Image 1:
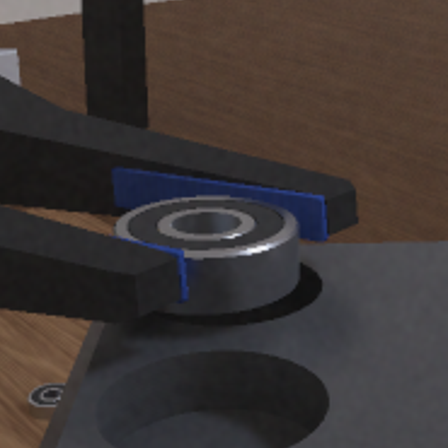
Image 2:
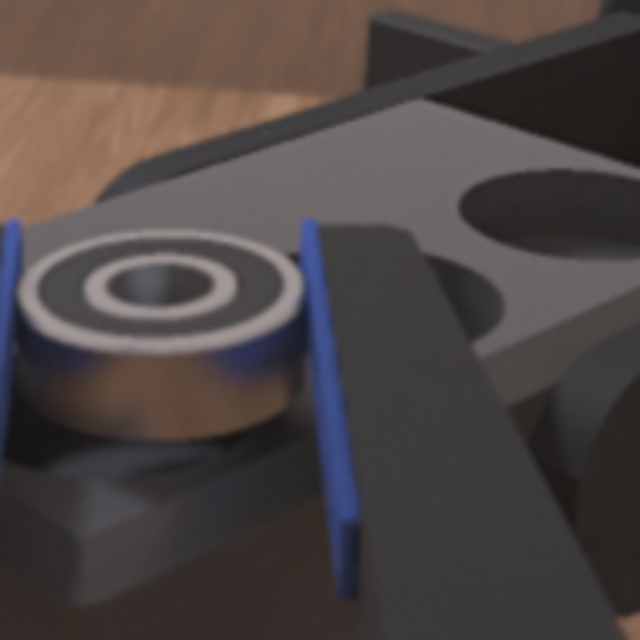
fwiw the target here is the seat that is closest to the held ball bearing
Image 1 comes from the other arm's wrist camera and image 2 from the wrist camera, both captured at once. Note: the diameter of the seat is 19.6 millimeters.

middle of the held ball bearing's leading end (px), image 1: (207, 277)
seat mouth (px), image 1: (230, 286)
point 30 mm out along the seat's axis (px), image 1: (222, 7)
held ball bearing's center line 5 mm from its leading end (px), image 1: (206, 231)
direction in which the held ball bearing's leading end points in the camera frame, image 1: [-0.01, 0.99, 0.16]
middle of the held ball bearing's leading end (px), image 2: (163, 370)
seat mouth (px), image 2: (108, 404)
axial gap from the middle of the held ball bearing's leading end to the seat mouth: 2.2 mm
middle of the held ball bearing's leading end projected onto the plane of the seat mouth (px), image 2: (163, 402)
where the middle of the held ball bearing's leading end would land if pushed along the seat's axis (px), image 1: (207, 297)
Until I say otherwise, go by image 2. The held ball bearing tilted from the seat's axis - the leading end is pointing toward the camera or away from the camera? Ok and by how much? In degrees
0°
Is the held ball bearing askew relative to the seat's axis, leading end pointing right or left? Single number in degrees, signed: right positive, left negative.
2
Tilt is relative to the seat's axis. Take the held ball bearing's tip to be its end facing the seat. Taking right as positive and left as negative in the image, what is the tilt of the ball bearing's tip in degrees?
2°
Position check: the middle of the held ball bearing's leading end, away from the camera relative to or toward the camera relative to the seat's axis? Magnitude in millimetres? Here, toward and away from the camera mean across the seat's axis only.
away, 0.2 mm
